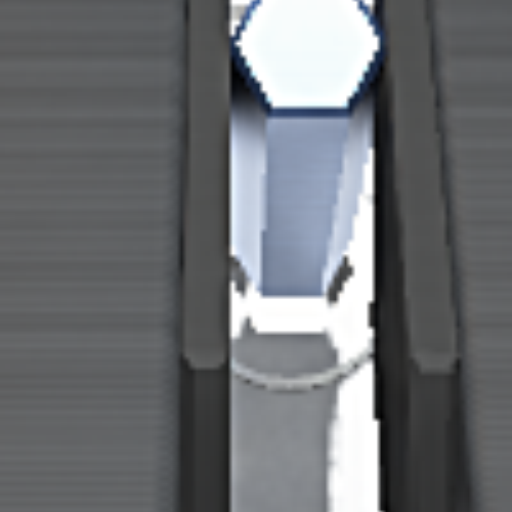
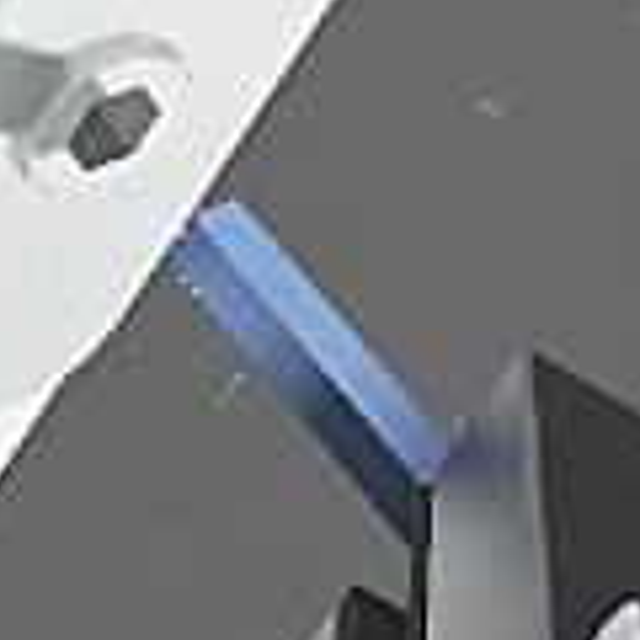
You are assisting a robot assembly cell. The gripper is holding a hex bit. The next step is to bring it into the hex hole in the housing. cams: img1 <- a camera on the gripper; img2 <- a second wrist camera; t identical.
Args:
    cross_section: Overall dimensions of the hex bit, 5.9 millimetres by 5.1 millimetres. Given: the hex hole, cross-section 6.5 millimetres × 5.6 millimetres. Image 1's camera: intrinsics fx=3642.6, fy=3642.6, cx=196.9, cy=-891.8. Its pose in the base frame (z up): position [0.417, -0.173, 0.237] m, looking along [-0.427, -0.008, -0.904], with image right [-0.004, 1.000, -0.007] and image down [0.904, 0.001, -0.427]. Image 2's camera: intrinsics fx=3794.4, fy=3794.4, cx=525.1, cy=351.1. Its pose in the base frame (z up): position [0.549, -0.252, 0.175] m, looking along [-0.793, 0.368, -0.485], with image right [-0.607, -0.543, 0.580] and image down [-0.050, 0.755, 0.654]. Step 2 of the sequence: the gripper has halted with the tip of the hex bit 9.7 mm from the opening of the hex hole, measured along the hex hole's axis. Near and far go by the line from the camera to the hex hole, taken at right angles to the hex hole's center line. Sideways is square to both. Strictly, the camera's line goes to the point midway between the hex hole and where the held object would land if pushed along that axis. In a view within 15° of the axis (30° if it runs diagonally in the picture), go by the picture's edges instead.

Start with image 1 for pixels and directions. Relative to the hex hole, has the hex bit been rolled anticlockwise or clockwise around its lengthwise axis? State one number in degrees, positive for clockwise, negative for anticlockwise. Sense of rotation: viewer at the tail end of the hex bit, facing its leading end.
0.0
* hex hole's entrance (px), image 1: [289, 269]
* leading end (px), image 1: [290, 240]
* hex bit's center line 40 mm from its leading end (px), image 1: [305, 77]
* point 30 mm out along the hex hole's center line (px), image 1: [300, 170]
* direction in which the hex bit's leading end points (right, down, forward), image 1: [0.01, 0.43, 0.90]
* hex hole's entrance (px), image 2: [113, 128]
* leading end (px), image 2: [206, 235]
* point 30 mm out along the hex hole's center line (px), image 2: [412, 482]
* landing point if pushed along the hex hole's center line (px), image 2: [115, 127]
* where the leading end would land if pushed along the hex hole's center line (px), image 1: [287, 269]
